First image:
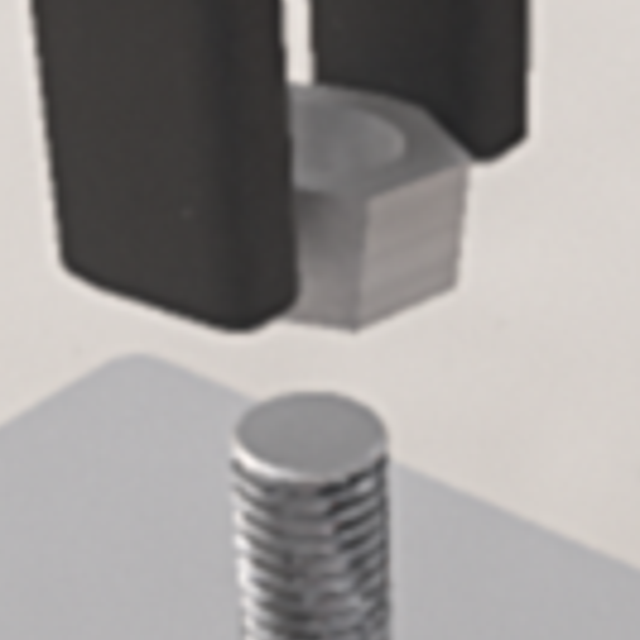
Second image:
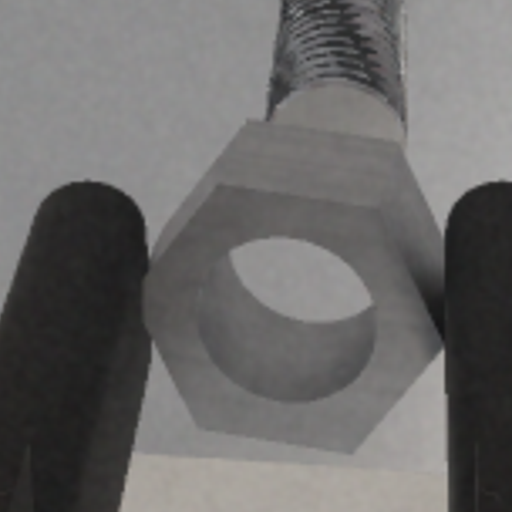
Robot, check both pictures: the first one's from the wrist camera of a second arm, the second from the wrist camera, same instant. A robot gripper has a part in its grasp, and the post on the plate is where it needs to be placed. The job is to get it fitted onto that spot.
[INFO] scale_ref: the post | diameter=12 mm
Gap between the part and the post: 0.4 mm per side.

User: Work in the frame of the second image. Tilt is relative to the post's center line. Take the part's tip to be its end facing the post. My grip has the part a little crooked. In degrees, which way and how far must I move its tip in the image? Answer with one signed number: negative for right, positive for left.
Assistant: 8.0°

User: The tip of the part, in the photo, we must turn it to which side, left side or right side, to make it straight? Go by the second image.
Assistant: left

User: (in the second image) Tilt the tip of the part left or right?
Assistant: Left

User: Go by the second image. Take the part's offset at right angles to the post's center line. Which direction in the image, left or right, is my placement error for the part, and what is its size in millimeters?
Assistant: Left, 1 mm

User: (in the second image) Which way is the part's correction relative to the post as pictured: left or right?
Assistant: Right

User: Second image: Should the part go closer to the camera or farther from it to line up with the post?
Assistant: Closer
